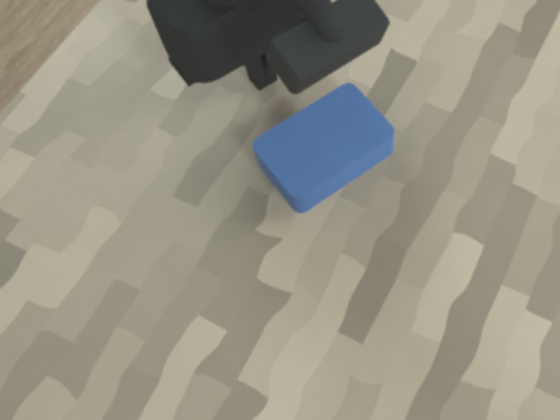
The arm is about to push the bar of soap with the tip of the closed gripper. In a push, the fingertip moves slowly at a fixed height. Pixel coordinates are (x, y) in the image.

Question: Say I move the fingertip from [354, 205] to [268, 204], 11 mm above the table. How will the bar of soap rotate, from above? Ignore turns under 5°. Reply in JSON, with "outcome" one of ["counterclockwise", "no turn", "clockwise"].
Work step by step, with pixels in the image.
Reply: In the image, it goes mostly left.
The center of mass is at [325, 146].
The push's line passes below the center of mass.
Pushing left, below the center of mass, turns it clockwise.
Answer: {"outcome": "clockwise"}
